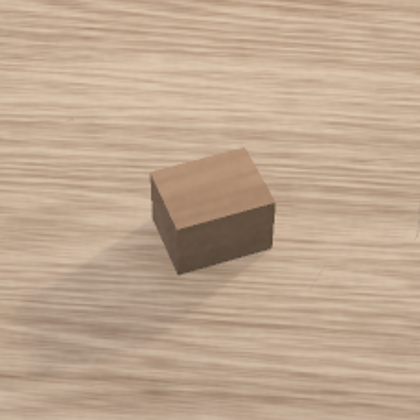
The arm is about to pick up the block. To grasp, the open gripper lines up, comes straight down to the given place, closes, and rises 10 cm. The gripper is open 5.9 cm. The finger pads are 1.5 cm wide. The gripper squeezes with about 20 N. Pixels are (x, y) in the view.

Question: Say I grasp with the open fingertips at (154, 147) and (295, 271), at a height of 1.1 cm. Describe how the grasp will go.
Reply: It's held firmly, and lifts cleanly.
